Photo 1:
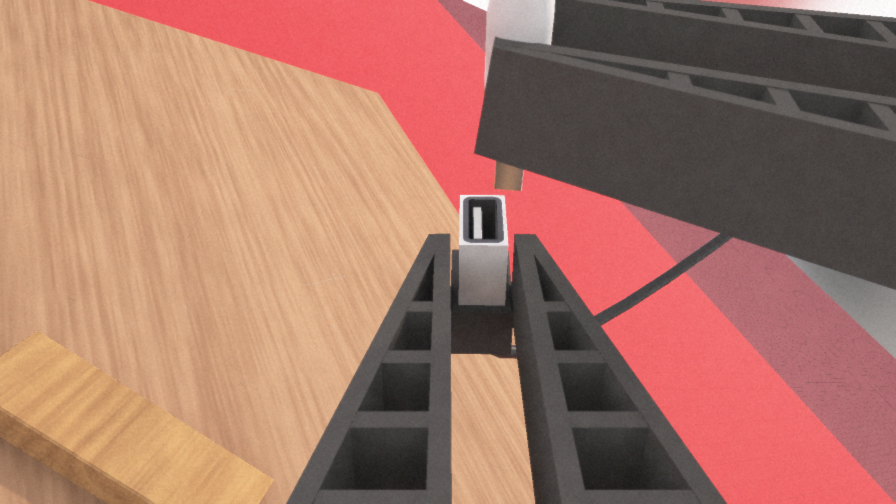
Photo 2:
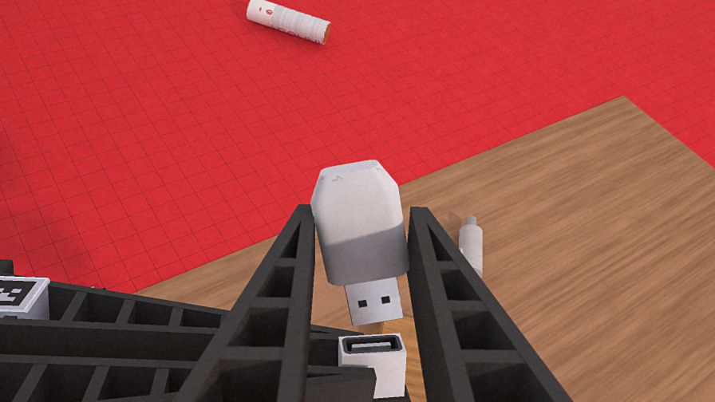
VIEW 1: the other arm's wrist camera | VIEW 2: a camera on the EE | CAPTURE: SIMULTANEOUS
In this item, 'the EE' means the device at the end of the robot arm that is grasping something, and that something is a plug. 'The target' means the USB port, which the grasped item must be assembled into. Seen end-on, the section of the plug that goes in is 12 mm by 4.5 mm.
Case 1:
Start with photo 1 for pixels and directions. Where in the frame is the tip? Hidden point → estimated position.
[510, 166]

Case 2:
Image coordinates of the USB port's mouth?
[482, 218]

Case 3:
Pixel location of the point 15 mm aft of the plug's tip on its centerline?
[515, 91]

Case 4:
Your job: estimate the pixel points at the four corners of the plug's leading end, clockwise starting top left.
[499, 143], [526, 145], [521, 192], [493, 190]

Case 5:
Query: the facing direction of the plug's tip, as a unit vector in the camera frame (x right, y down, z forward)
[0.01, 0.68, 0.74]

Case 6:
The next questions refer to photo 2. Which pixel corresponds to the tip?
[377, 317]

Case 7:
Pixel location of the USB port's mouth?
[371, 344]

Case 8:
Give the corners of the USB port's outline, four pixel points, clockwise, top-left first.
[345, 339], [395, 336], [399, 348], [347, 351]

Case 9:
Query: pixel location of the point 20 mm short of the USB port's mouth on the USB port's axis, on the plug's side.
[374, 271]

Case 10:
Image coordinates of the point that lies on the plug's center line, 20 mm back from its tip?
[363, 241]

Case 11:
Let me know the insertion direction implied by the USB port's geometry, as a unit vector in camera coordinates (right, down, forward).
[-0.02, 0.94, 0.35]

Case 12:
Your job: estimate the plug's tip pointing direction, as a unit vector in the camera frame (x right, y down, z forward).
[0.17, 0.92, 0.36]

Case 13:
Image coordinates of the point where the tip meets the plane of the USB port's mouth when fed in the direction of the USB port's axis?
[376, 354]

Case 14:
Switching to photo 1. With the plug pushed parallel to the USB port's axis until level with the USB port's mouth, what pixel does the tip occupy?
[507, 218]

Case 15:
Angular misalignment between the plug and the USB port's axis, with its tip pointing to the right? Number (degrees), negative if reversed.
0

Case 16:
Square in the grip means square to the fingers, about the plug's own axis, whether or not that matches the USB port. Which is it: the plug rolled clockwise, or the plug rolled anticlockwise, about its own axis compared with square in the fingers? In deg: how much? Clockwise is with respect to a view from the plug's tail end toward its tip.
0 degrees

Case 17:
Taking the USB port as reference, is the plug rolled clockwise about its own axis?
yes

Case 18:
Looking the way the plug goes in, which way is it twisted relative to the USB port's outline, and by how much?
Clockwise, 6°

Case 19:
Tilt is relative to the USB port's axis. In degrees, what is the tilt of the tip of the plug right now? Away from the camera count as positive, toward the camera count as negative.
+11°

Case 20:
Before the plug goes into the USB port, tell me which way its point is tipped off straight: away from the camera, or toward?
Away
